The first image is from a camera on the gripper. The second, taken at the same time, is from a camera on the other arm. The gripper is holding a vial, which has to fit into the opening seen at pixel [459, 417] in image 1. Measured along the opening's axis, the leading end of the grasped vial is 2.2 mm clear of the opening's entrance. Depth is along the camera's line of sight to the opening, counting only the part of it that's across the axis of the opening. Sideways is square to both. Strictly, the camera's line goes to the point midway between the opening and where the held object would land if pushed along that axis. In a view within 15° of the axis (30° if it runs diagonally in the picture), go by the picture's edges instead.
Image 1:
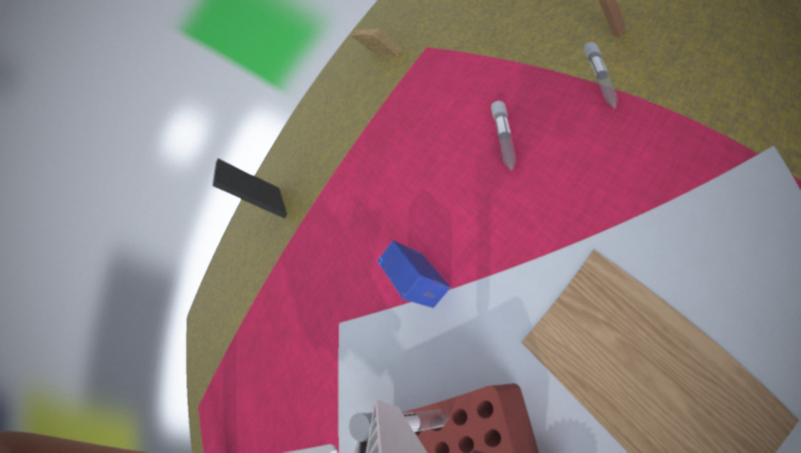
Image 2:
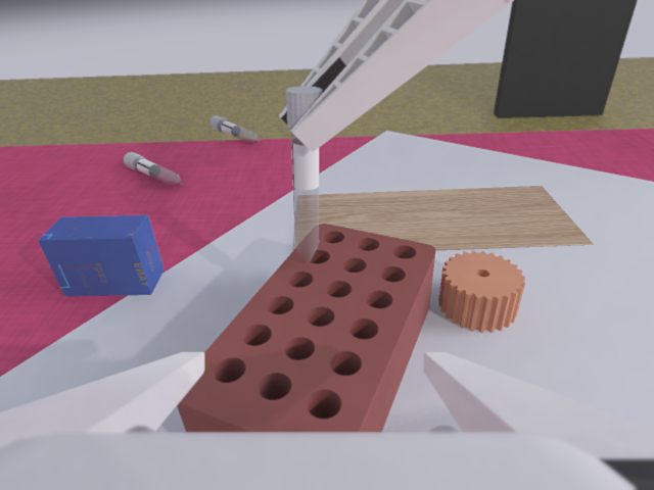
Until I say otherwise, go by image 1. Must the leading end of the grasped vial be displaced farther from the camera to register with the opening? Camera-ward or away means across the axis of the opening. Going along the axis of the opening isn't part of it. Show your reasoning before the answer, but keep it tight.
Image 1: tip at [447, 417], opening at [459, 417]
Image 2: tip at [307, 260], opening at [318, 256]
Let g be the gap along the axis, d the offset away from image 1's camera, and s the offset downward in image 1
s ≈ -1.4 mm
In image 1 it looks 7.6 mm out along the axis: 0.55 g + 0.84 d = 7.6
In image 2 it looks -1.6 mm out along the axis: 0.81 g - 0.49 d - 0.31 s = -1.6
Solving: g = 2.1 mm, d = 7.7 mm
=> no
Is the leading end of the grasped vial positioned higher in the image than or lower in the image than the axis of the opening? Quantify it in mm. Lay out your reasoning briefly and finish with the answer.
Tip at [447, 417], opening at [459, 417]
Gap along the axis ≈ 2.2 mm
Pushed straight in, it lands at [449, 416]
Its miss has a component of 2.0 px up in the image
Scale that way ≈ 1.47 px/mm
Offset = 2.0 / 1.47 = 1.4 mm
=> 1.4 mm higher
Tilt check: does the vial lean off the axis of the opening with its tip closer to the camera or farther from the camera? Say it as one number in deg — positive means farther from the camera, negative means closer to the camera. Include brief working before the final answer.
If it were straight, the vial would be seen about 35° from end-on
It's seen about 31° from end-on
Its rear end leans 35 - 31 = 4° closer to the camera, so its tip points farther from the camera
=> +4
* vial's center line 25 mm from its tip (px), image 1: [425, 420]
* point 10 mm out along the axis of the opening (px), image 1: [450, 418]
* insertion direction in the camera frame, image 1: [0.69, 0.36, 0.63]
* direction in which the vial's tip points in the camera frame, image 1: [0.62, 0.39, 0.68]
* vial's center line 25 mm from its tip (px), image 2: [306, 214]
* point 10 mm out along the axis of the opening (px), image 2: [317, 240]
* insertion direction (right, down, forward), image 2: [0.04, 0.83, 0.56]
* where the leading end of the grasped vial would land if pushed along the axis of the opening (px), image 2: [307, 264]
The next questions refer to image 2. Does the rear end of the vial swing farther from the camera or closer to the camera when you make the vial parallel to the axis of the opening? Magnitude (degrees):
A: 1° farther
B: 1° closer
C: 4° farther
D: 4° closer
D
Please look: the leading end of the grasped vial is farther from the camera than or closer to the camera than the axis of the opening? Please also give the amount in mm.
5.7 mm closer
